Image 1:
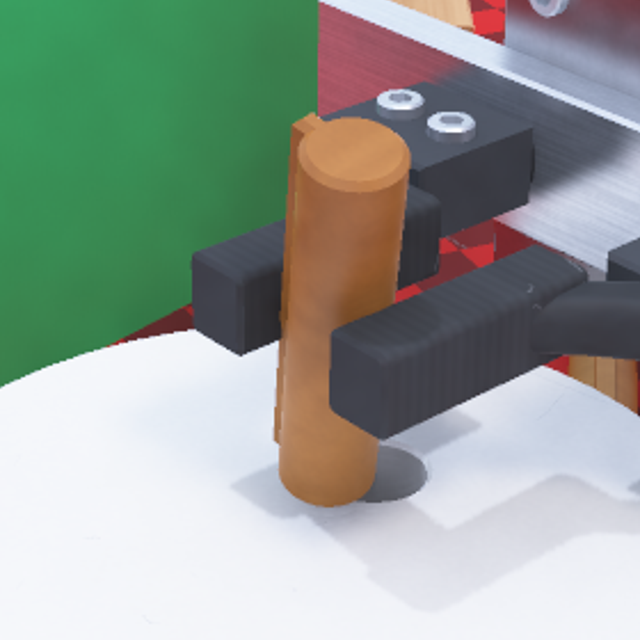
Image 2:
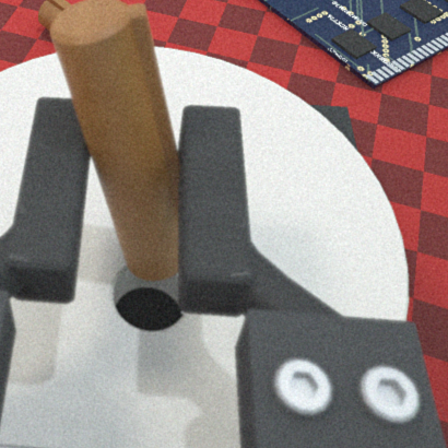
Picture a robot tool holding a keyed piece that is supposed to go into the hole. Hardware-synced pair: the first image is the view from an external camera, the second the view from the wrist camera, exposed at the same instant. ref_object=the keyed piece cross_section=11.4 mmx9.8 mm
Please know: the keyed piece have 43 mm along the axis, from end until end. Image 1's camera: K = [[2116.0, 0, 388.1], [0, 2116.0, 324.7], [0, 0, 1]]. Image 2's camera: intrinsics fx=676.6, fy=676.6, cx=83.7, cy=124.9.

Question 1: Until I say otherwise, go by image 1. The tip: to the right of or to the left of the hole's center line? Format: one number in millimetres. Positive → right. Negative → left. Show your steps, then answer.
Tip at (326, 473), hole at (373, 469)
Gap along the axis ≈ 1.4 mm
Pushed straight in, it lands at (326, 485)
Its miss has a component of 46.7 px left
Scale that way ≈ 9.82 px/mm
Offset = 46.7 / 9.82 = 4.8 mm
=> -4.8

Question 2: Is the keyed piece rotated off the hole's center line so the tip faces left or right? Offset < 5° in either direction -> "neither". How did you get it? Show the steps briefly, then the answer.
Tip at (326, 473)
30 mm back along its center line: (345, 258)
If it were straight, that would be at (328, 205)
The difference has a component of 18.5 px right
At about 10.83 px/mm, that's 18.5 / 10.83 = 1.7 mm
Its rear end leans asin(1.7 / 30) = 3° that way, so its tip points left
=> neither

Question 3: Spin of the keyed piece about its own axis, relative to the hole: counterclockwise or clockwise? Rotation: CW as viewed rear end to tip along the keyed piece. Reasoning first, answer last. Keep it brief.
Across its tip, its midline runs from (291, 446) to (361, 502)
Matched to the hole, that would run from (294, 444) to (359, 504)
So it's rolled about 5° counterclockwise
=> Counterclockwise

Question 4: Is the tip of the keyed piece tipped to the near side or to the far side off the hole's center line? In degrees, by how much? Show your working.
If it were straight, the keyed piece would be seen about 57° from end-on
It's seen about 41° from end-on
Its rear end leans 57 - 41 = 16° to the near side, so its tip points to the far side
=> 16° to the far side

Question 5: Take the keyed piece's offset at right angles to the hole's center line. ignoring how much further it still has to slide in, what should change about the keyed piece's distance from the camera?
make it farther
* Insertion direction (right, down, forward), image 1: [-0.02, 0.88, 0.48]
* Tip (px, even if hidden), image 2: (158, 258)
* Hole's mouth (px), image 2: (150, 294)
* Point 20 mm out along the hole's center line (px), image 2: (158, 218)
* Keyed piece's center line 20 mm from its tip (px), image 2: (130, 162)
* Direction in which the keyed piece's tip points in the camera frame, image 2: [0.25, 0.77, 0.59]
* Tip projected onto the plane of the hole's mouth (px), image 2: (157, 262)

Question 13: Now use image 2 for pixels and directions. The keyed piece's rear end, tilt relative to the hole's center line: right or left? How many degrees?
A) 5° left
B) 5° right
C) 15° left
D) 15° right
C
